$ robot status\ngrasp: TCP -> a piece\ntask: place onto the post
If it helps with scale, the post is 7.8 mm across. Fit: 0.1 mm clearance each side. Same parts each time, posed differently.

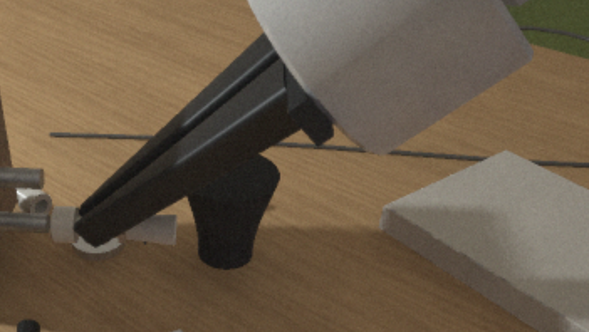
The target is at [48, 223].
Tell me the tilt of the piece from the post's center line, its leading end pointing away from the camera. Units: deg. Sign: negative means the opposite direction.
0.0

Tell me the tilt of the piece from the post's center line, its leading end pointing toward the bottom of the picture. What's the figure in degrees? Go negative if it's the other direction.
0.0
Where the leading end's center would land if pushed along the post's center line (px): [48, 223]

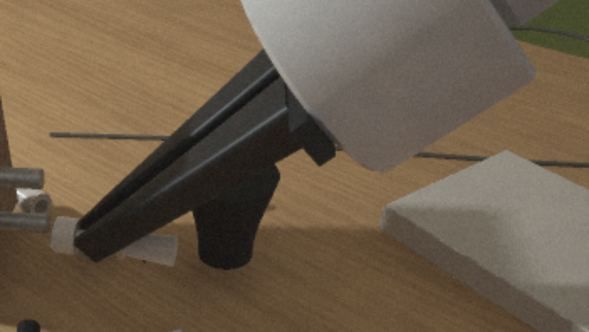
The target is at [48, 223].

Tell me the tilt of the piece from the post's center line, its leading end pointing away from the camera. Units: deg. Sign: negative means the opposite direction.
+4.2

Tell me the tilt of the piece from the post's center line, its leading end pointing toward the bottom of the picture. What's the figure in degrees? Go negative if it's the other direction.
-5.1
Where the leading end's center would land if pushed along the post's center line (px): [48, 233]

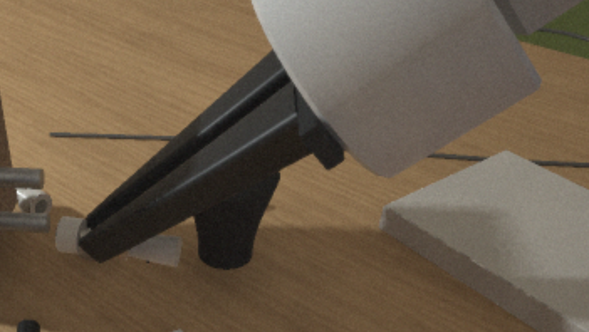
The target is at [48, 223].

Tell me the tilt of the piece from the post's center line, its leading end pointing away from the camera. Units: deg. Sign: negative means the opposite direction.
+6.9

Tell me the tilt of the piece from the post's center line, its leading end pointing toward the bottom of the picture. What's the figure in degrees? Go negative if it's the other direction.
-5.5
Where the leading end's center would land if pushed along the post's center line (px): [49, 233]

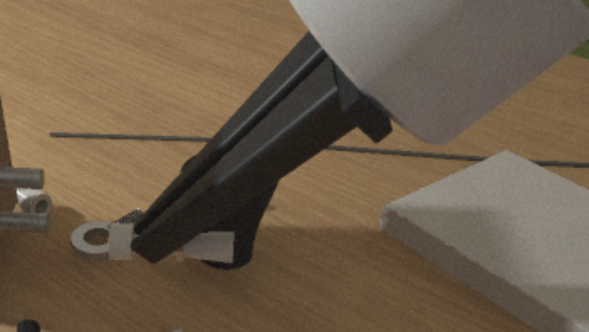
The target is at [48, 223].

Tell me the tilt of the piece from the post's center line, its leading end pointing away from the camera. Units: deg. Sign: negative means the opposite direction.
0.0

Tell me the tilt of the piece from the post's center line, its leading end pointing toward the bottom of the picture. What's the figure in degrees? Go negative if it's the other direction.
0.0
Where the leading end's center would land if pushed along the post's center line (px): [48, 237]

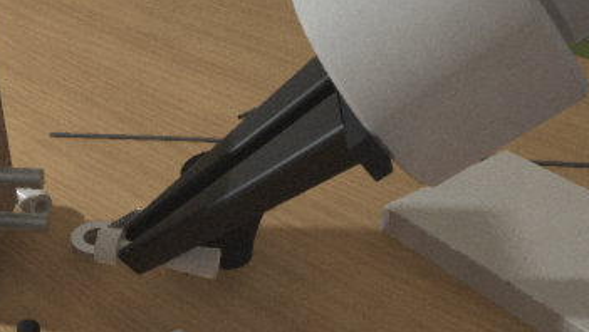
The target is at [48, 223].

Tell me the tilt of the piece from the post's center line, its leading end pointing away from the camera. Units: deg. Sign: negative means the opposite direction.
+8.1

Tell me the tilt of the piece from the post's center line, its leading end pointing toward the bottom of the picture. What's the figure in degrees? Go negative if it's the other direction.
-5.9
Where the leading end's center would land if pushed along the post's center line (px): [50, 242]
